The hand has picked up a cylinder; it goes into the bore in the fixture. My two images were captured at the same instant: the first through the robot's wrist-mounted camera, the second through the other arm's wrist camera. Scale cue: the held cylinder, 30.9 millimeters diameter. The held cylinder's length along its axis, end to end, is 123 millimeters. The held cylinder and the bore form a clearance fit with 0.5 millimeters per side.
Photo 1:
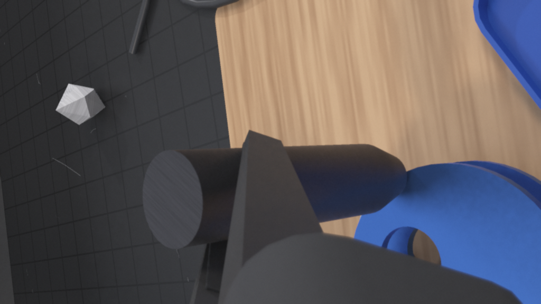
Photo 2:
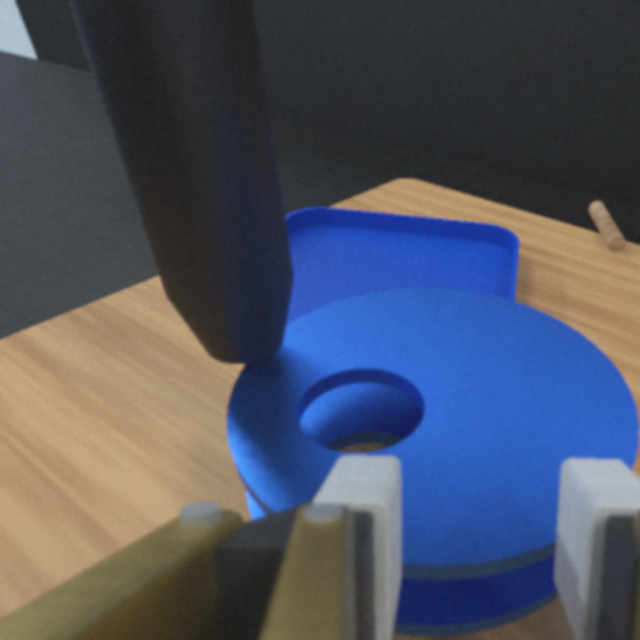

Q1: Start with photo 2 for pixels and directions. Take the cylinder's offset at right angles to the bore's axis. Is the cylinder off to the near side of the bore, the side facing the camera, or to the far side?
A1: far
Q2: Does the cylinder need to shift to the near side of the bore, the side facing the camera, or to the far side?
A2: near
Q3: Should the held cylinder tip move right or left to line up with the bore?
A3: Right
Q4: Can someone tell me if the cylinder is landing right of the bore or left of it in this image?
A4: It's landing left of it.
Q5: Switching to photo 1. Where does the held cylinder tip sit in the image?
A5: (387, 176)
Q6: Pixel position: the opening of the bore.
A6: (409, 261)
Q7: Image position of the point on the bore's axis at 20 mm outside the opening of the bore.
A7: (385, 268)
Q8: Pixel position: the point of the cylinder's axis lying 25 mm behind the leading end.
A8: (355, 179)
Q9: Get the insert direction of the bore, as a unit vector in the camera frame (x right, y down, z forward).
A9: [0.70, -0.03, 0.72]
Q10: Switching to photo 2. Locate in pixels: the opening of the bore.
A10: (361, 406)
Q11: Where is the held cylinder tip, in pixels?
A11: (245, 342)
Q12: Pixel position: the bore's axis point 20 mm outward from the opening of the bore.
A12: (356, 341)
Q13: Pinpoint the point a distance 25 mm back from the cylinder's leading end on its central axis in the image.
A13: (225, 257)
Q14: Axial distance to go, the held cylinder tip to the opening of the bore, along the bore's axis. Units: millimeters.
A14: 3.9 mm
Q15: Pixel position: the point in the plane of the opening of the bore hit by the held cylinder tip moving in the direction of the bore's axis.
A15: (248, 353)
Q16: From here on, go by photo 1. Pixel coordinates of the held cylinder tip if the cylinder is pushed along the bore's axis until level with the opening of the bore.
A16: (392, 175)
